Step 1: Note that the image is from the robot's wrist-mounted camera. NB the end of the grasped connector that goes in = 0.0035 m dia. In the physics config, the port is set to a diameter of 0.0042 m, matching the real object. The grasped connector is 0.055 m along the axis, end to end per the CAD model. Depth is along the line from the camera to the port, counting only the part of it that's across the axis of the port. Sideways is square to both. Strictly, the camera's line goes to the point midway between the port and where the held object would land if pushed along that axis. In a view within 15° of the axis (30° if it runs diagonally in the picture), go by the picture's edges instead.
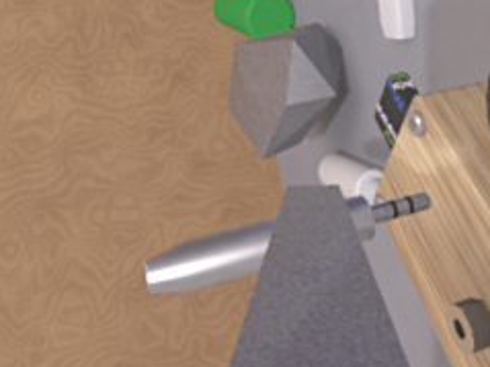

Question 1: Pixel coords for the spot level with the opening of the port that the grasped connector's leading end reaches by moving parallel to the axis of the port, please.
[458, 191]
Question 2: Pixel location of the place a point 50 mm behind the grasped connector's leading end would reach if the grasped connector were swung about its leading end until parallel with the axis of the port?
[177, 268]
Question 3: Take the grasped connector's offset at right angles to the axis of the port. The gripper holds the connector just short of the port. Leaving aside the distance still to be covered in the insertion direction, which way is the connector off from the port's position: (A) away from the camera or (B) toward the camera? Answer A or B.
B
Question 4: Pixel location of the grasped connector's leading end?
[428, 199]
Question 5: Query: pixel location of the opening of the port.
[459, 329]
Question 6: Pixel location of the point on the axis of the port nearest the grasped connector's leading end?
[430, 339]
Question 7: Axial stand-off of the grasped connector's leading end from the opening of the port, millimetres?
7.1 mm
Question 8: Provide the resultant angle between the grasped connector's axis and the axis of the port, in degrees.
0.0 deg
